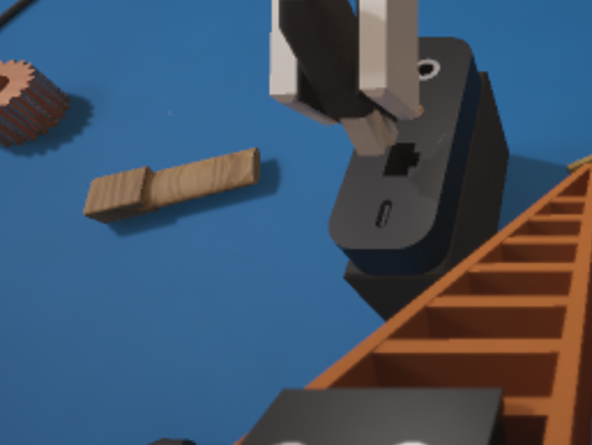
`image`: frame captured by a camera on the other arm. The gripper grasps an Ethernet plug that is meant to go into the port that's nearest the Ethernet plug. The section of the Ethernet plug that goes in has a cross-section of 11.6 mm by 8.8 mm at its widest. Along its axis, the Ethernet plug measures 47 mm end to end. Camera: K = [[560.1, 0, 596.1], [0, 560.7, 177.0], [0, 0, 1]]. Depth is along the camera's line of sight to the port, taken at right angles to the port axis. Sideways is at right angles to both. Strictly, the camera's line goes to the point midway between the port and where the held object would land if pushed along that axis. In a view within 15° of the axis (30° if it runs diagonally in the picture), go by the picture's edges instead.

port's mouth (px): (399, 159)
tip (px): (376, 140)
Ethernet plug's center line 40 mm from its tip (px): (315, 13)
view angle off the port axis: 42 degrees
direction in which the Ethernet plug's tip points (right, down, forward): [0.04, 0.64, 0.76]
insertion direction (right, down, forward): [0.04, 0.57, 0.82]
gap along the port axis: 10.5 mm
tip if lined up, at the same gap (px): (387, 136)

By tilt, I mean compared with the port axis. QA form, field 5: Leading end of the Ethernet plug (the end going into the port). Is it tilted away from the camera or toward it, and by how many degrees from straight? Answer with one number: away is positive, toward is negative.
-4°

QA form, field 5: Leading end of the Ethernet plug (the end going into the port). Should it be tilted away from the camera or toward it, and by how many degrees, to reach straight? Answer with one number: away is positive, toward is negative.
4°

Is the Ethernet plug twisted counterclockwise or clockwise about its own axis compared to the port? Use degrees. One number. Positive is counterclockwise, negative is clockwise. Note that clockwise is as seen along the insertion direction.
+3

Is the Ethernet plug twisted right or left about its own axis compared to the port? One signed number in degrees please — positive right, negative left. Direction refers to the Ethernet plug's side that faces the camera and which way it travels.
+3

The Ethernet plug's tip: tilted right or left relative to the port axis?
left
